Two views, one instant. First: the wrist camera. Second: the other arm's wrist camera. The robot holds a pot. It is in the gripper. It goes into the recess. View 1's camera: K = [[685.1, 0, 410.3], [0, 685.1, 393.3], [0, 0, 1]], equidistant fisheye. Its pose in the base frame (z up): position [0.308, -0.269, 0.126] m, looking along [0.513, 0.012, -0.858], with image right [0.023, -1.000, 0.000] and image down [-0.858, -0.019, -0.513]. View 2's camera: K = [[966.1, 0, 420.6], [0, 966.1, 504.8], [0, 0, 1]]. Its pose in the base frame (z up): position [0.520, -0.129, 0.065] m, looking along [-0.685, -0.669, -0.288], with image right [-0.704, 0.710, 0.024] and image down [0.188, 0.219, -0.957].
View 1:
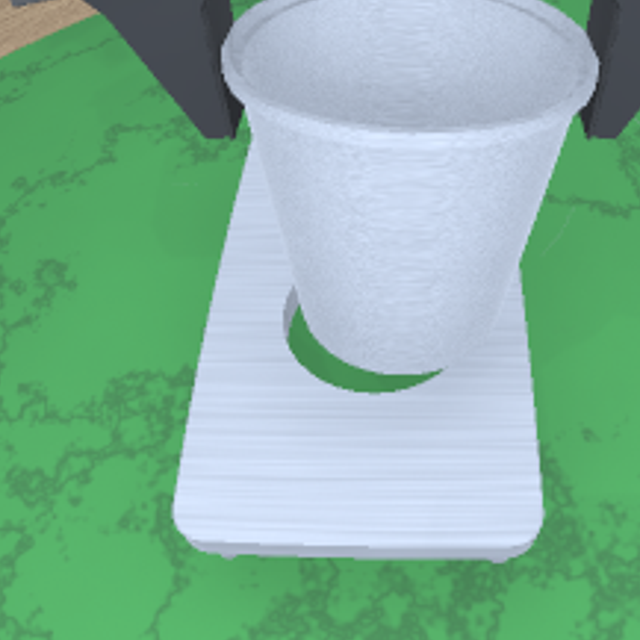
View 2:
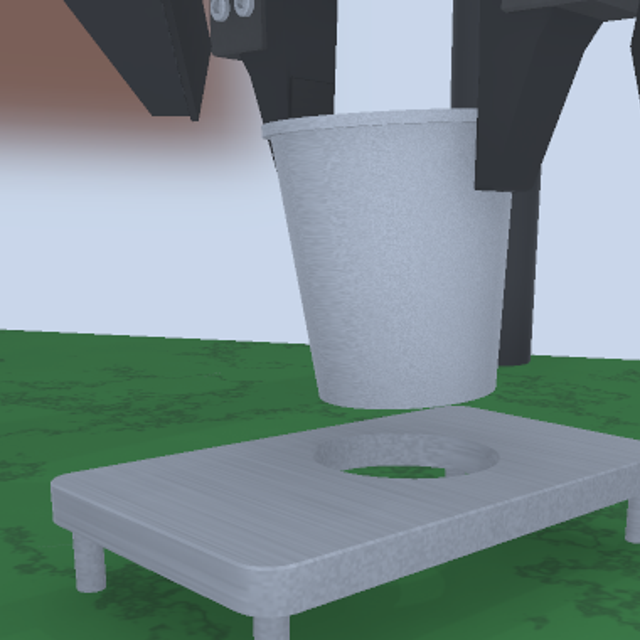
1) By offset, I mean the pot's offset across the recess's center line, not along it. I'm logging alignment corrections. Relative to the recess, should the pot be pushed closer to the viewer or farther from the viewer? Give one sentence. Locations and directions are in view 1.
It should be pushed farther from the viewer.
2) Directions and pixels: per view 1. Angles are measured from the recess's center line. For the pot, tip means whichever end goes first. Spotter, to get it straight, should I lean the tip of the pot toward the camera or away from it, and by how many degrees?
Away from the camera, 4°
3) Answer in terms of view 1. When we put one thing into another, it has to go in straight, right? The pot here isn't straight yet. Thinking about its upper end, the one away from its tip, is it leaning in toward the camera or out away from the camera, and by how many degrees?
Out away from the camera, 4 degrees.
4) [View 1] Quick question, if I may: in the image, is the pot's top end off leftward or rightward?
It is off 2° rightward.
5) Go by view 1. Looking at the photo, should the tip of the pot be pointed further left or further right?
It should be pointed further right.
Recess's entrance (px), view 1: (377, 311)
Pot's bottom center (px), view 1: (400, 295)
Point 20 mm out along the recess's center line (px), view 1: (372, 240)
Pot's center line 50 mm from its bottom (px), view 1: (411, 34)
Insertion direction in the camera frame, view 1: [0.00, 0.51, 0.86]
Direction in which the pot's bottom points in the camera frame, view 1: [-0.04, 0.57, 0.82]
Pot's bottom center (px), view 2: (407, 390)
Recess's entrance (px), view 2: (405, 453)
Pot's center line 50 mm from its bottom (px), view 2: (393, 122)
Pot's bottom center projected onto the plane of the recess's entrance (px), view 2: (406, 445)
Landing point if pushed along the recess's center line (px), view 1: (401, 332)
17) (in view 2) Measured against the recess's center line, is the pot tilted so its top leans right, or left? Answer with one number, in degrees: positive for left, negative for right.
4
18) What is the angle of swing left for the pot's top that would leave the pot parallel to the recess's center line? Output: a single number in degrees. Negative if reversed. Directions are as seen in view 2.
-4
